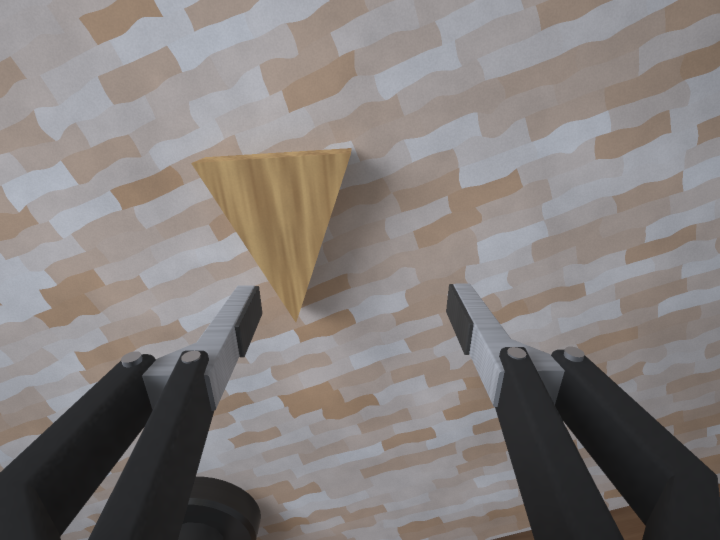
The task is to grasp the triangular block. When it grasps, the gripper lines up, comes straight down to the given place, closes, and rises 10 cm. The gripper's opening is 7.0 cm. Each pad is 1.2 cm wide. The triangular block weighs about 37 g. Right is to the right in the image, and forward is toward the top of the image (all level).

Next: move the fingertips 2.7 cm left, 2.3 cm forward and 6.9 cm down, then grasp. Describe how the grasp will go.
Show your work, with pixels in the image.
Open fingertips: (233, 194) and (369, 194)
Their height above the table: 0.6 cm
Way in: a finger hits the triangular block at (225, 212).
Answer: A finger hits the triangular block on the way in.
